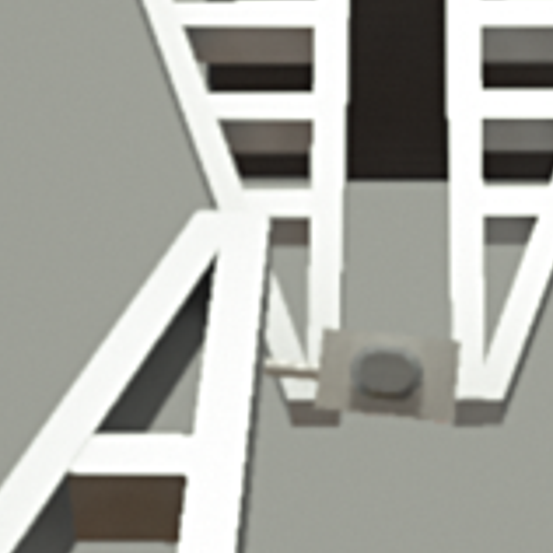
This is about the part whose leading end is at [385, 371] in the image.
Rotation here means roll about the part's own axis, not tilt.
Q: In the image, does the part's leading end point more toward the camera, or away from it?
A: Toward
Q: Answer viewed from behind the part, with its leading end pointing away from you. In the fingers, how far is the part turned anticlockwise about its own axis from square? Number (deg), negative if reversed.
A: 6
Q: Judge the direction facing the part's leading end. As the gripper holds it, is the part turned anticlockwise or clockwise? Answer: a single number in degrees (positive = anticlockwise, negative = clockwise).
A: -6
